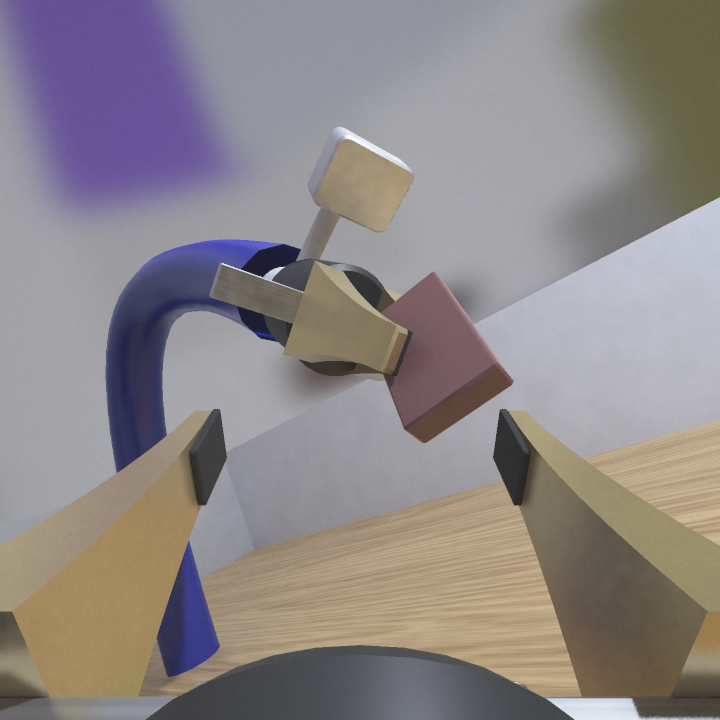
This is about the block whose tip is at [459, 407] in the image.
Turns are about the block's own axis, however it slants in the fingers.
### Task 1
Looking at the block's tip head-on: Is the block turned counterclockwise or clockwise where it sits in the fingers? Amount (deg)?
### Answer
Clockwise, 22°
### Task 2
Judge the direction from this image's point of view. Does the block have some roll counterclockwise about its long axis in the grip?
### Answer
No
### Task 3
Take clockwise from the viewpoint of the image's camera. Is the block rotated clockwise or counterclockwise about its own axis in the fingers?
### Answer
Clockwise
